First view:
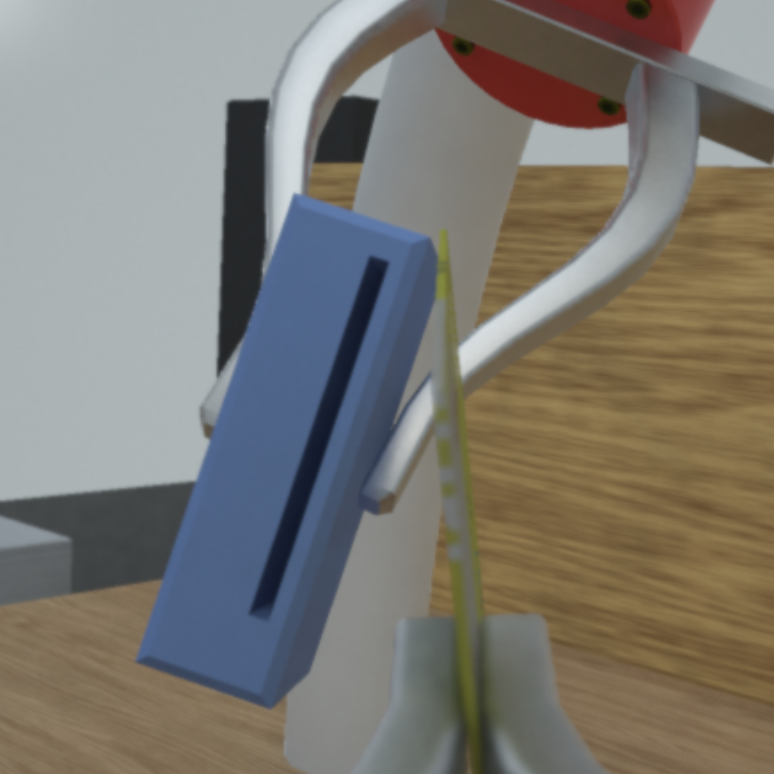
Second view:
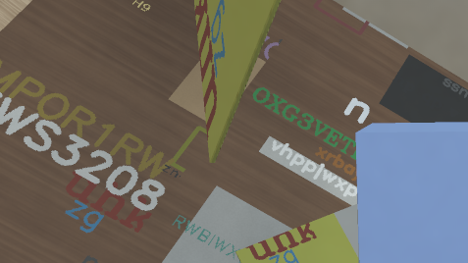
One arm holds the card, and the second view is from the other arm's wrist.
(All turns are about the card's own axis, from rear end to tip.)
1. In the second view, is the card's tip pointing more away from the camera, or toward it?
Toward

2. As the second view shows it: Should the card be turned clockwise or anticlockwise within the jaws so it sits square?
Anticlockwise
